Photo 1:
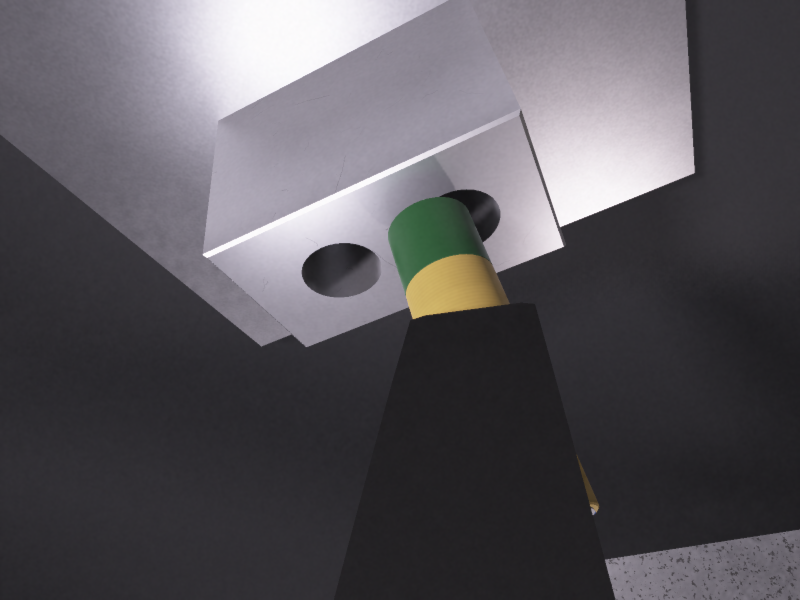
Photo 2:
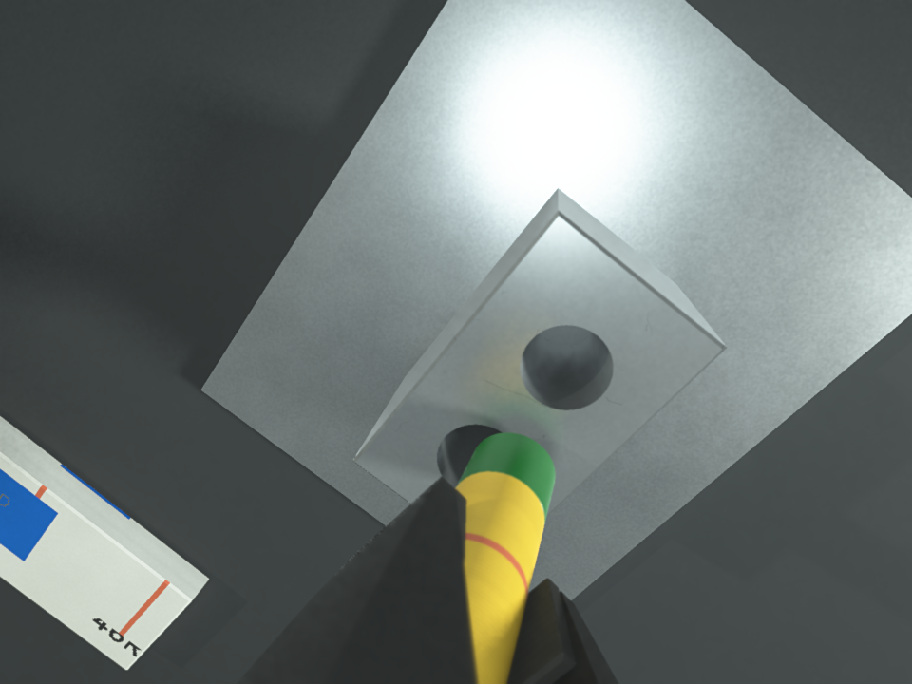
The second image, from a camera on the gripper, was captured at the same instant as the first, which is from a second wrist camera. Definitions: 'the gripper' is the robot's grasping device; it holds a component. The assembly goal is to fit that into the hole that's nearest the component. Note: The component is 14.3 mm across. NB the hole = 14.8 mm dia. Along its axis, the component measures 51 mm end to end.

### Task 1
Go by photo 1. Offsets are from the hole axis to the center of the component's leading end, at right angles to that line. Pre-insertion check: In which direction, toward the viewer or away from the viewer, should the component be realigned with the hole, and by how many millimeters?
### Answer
Away from the viewer, 3.6 mm
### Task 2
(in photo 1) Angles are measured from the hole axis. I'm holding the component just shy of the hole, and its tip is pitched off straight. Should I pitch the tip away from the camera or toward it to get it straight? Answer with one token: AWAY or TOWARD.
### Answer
AWAY
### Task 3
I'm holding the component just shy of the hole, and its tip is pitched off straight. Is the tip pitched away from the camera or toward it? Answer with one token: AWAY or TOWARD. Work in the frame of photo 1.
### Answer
TOWARD
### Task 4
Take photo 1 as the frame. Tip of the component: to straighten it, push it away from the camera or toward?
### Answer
Away
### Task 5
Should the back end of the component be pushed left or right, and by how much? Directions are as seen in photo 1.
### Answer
Left, 5°
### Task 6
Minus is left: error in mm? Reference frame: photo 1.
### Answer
-5.2 mm
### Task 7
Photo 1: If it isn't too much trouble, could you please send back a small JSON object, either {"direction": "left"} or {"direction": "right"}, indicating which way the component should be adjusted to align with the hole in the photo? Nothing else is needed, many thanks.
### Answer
{"direction": "right"}
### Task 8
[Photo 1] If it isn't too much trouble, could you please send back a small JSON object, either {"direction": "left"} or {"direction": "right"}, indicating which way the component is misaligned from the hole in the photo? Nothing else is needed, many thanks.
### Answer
{"direction": "left"}
